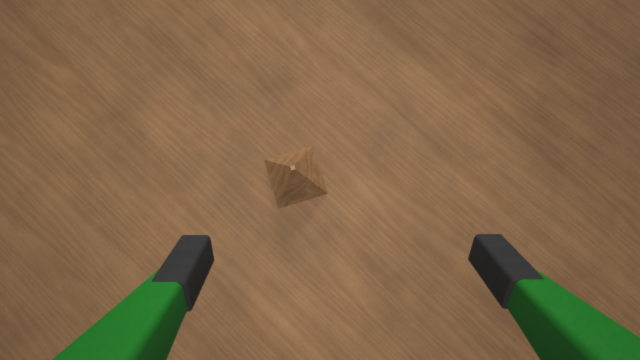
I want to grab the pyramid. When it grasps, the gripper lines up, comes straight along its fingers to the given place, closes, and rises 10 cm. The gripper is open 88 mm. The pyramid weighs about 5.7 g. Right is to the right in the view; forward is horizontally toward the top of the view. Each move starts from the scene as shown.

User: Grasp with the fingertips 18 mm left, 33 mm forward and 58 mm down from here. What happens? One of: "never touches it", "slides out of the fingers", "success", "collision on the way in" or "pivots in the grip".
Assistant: slides out of the fingers

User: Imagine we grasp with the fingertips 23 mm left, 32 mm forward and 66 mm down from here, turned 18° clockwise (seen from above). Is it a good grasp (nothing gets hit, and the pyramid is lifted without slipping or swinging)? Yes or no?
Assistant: No

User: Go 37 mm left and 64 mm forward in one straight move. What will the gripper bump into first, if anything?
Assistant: Nothing

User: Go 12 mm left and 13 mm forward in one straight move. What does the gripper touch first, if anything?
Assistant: Nothing

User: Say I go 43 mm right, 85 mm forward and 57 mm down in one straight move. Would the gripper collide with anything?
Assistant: No.
